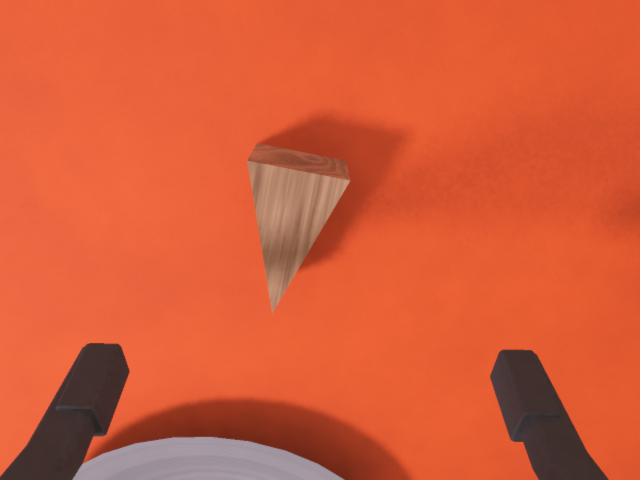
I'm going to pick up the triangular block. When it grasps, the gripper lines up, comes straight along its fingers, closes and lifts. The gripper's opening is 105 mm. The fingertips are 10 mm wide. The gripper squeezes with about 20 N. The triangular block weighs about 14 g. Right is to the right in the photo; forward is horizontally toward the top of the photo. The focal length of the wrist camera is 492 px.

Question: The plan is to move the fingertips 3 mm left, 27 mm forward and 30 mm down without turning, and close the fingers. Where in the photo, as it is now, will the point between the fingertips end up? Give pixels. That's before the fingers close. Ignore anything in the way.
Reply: (301, 233)

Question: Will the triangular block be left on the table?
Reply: Yes.
